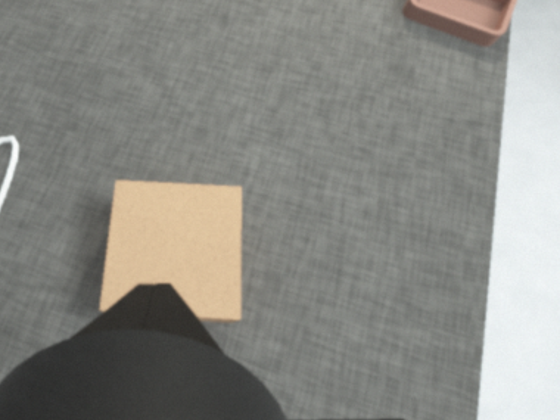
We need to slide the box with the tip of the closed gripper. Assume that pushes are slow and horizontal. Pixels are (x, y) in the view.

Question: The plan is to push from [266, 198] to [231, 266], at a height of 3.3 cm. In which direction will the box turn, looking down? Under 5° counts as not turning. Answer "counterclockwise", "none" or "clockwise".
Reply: clockwise
